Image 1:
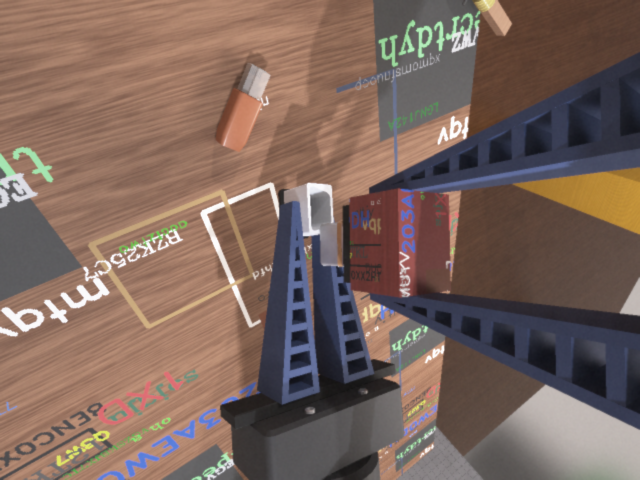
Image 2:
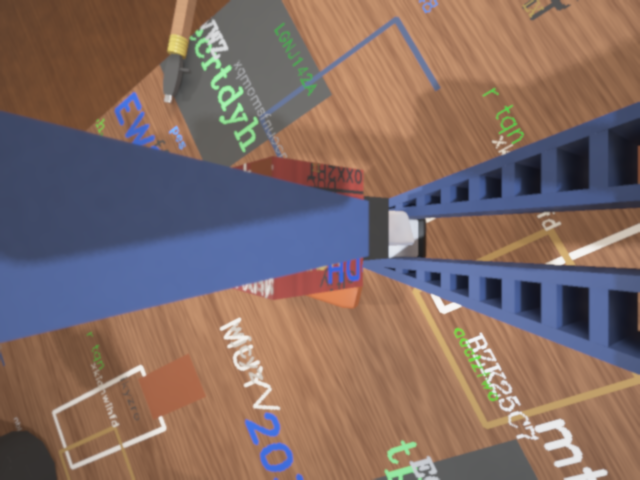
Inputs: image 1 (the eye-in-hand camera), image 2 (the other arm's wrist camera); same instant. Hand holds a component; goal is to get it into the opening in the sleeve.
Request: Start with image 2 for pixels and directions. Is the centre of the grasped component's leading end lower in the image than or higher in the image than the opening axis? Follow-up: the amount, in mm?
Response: Higher, 4.0 mm
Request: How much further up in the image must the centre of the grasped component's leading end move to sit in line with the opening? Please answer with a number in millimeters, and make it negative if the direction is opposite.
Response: -4.0
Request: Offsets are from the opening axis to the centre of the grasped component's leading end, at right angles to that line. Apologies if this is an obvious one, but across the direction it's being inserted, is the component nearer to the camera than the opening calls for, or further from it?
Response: nearer
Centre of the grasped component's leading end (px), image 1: (328, 244)
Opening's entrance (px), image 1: (320, 208)
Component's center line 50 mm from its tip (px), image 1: (399, 243)
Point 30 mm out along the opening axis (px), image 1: (359, 200)
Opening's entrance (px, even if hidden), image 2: (354, 238)
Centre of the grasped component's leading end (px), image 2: (390, 228)
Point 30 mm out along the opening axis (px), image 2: (294, 238)
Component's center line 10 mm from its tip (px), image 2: (372, 228)
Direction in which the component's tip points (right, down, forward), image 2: [0.76, -0.02, 0.64]
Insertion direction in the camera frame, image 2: [0.79, 0.00, 0.62]
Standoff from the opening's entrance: 0.5 mm
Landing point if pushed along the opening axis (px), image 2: (391, 228)
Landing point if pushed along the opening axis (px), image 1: (328, 244)
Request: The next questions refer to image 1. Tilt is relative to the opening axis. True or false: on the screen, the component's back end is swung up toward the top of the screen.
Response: False
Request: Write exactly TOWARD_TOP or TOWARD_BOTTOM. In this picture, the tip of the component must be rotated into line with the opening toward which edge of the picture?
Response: TOWARD_BOTTOM
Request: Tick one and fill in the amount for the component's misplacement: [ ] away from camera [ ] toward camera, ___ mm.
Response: Away from camera, 1.5 mm
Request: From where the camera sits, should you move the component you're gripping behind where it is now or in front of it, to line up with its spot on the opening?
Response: In front
